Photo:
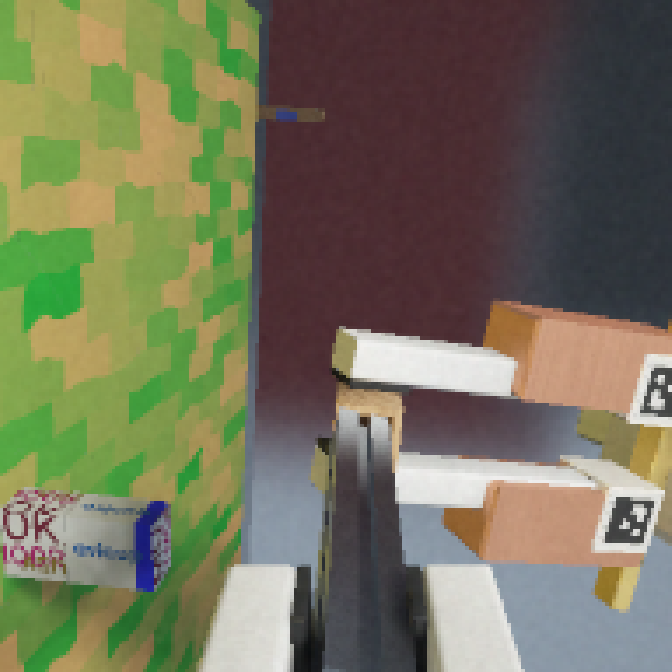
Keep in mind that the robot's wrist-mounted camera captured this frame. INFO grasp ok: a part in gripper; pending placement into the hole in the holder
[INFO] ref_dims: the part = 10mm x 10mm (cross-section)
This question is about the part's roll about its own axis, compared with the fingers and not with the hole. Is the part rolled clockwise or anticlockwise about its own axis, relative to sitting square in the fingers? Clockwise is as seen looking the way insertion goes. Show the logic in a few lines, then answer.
Across its tip, its midline runs from (334, 430) to (382, 441)
Square in the fingers, that would run from (333, 436) to (383, 435)
So it's rolled about 15° clockwise
Final answer: Clockwise

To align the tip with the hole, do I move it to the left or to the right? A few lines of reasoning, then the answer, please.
Tip at (358, 435), hole at (367, 438)
Gap along the axis ≈ 9.0 mm
Pushed straight in, it lands at (358, 423)
Its miss has a component of 8.6 px to the left
Scale that way ≈ 4.75 px/mm
Offset = 8.6 / 4.75 = 1.8 mm
Final answer: Right

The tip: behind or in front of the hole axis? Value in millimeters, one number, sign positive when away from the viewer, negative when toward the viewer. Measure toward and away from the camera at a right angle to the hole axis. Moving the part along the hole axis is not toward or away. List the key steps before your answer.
Tip at (358, 435), hole at (367, 438)
Gap along the axis ≈ 9.0 mm
Pushed straight in, it lands at (358, 423)
Its miss has a component of 15.1 px toward the viewer
Scale that way ≈ 4.57 px/mm
Offset = 15.1 / 4.57 = 3.3 mm
Final answer: -3.3

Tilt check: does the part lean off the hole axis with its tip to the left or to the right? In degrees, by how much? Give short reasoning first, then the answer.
Tip at (358, 435)
50 mm back along its center line: (358, 528)
If it were straight, that would be at (358, 528)
The difference has a component of 0.0 px to the right
At about 6.51 px/mm, that's 0.0 / 6.51 = 0.0 mm
Its tail end leans asin(0.0 / 50) = 0° that way
Final answer: 0°
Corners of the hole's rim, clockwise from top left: (344, 412), (394, 416), (389, 464), (340, 460)
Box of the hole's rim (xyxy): [340, 412, 394, 464]
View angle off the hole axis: 17°
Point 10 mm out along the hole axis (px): (367, 453)
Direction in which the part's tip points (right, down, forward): [0.00, -0.33, 0.94]
